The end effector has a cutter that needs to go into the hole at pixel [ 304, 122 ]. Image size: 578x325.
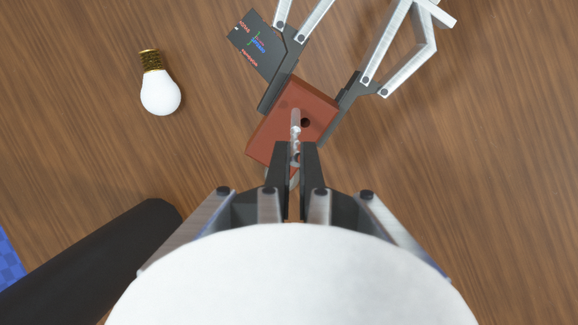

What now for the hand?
Move the cutter 0.005 m to the right and 0.010 m further from the camera. Then push it straight in.
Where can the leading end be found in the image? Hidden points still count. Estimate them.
(295, 111)
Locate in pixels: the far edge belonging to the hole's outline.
(304, 127)
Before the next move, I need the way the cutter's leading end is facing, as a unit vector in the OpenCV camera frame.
[0.02, -0.41, 0.91]
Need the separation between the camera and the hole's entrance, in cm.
26.4 cm
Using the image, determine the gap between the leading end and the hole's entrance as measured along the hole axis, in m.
0.009
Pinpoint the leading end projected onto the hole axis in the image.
(305, 128)
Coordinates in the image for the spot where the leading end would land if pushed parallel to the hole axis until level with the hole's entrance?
(295, 107)
